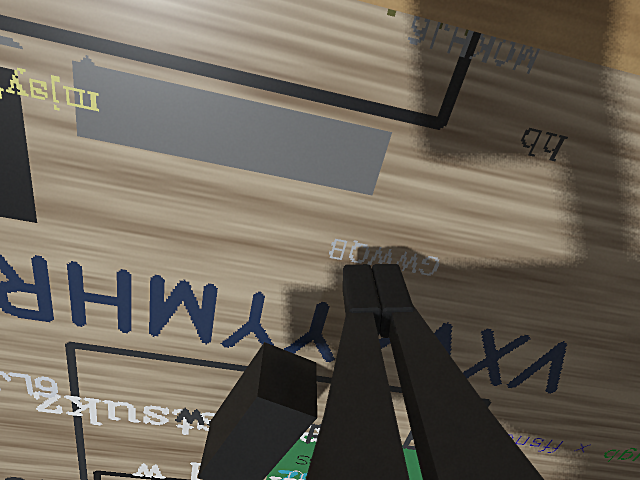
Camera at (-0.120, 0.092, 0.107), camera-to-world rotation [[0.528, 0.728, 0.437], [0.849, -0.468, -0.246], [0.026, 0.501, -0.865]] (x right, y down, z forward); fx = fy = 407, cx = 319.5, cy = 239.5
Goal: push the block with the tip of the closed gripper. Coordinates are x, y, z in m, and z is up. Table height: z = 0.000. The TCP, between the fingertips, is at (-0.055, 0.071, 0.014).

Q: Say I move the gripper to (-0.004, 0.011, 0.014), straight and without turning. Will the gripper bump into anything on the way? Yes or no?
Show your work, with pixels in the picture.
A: Path of the gripper's tip: (370, 277) to (293, 442)
Height above the table: 0.014 m to 0.014 m
After 0.043 m, a finger hits the block at (301, 412).
Answer: Yes
